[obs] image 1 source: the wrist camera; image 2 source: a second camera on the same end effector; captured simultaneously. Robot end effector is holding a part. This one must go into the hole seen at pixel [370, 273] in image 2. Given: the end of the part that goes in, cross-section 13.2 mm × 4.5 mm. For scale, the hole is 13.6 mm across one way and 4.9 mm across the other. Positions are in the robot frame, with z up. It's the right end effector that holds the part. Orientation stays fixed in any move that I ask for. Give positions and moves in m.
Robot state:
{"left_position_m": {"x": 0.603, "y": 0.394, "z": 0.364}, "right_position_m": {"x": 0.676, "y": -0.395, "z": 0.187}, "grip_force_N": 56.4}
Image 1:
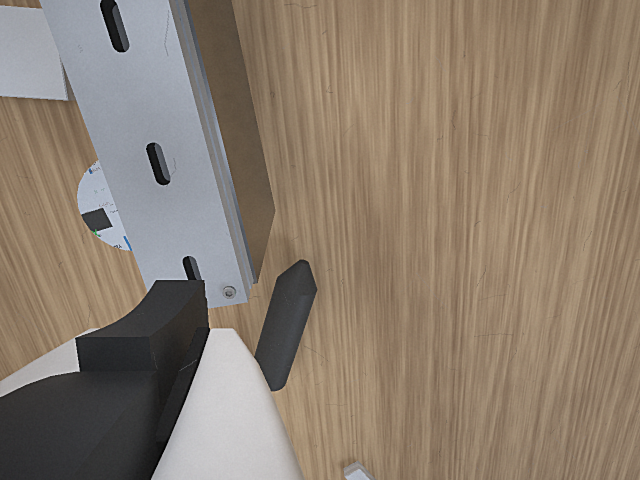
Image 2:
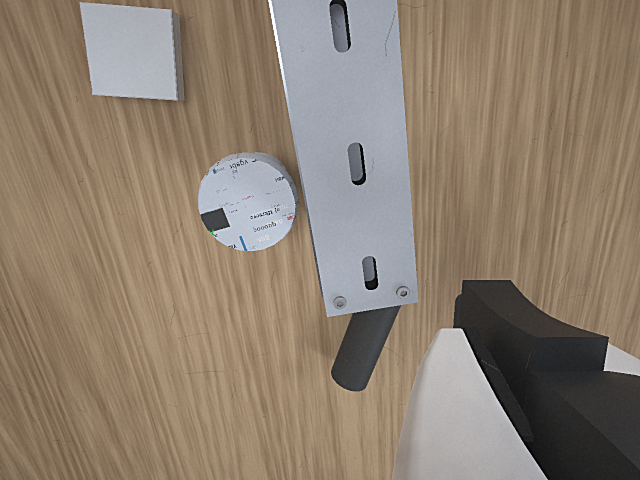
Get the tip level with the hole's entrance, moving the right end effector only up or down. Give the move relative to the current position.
{"x": 0.000, "y": 0.000, "z": -0.043}
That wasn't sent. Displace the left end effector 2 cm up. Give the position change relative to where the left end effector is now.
{"x": 0.000, "y": 0.000, "z": 0.020}
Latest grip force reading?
56.4 N
